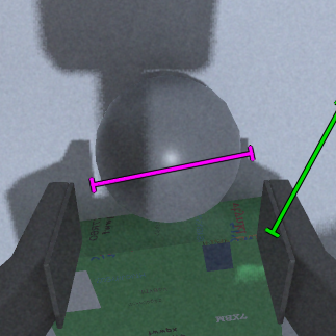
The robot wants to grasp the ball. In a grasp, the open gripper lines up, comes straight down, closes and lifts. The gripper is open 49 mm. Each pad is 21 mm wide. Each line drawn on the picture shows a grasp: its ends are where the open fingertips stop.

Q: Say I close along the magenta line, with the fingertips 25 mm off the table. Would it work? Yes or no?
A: Yes
